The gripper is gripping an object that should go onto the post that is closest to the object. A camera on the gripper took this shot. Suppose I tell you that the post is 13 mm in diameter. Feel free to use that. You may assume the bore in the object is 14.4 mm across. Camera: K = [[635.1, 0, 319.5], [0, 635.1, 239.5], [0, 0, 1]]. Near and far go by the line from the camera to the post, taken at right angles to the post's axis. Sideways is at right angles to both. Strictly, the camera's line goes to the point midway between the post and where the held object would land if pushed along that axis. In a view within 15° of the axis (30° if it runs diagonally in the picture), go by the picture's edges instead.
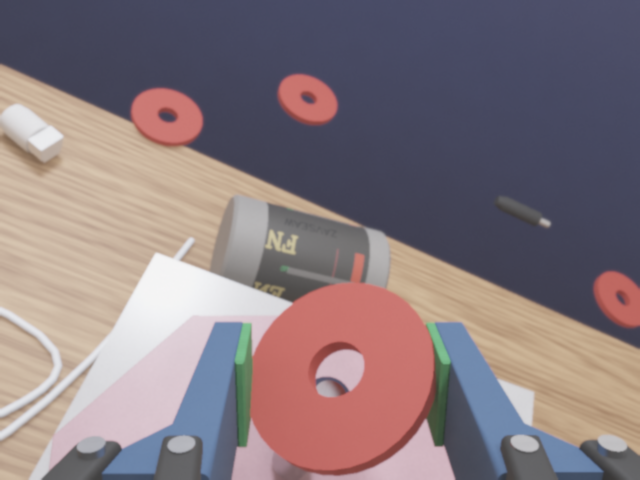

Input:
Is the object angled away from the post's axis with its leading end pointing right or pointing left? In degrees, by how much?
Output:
29° right
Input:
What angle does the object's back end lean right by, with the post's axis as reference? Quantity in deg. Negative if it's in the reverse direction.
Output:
-29
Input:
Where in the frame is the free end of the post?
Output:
(330, 396)
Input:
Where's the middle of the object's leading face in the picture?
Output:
(342, 376)
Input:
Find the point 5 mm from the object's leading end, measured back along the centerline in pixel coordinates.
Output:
(335, 368)
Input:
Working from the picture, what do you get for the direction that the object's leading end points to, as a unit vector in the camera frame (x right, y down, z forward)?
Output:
[0.36, 0.55, 0.75]
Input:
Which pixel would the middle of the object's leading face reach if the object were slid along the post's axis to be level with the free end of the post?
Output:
(330, 396)
